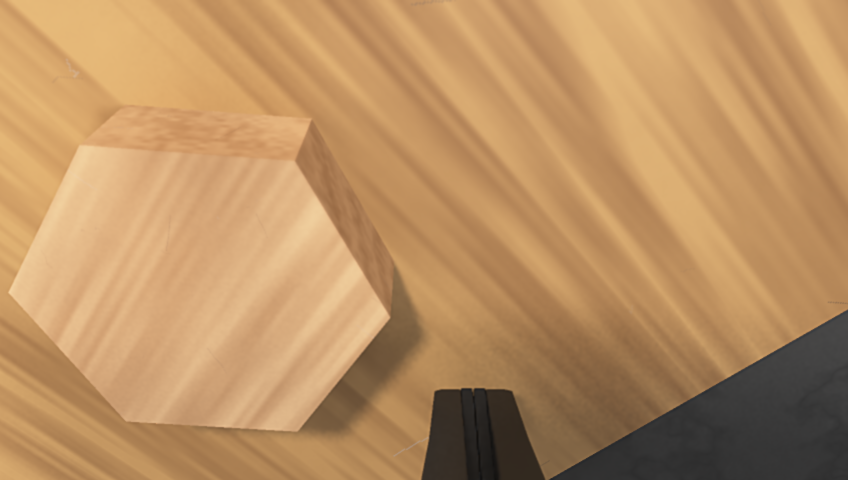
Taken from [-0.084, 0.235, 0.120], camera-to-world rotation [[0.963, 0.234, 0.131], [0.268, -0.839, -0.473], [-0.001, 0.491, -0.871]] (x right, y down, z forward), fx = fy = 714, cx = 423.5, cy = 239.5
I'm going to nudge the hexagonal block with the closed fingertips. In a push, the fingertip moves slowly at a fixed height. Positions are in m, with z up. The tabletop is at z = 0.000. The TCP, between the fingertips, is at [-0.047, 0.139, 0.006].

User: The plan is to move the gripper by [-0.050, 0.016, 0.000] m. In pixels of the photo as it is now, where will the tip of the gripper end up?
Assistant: [244, 283]

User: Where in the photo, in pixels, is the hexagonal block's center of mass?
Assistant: [215, 275]

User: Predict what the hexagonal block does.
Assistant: It slides along with almost no turn.
